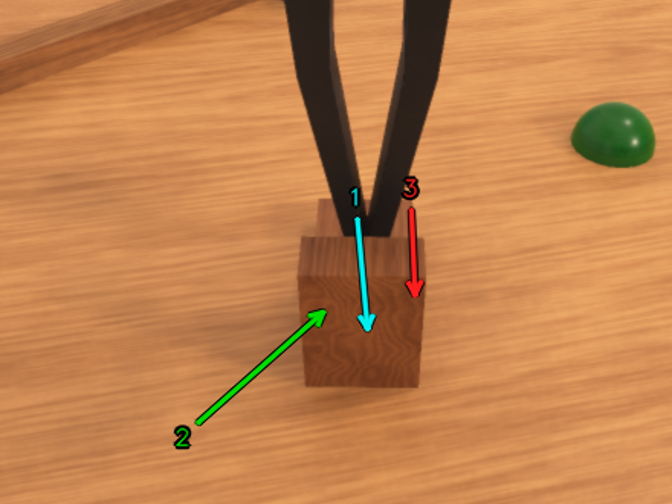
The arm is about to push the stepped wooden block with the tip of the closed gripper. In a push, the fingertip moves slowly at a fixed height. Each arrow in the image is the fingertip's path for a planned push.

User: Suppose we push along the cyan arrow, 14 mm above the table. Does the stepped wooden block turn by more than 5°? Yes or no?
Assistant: No

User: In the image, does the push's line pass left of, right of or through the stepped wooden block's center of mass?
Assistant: Through it

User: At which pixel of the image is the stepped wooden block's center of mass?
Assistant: [363, 291]

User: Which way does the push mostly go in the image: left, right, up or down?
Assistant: down
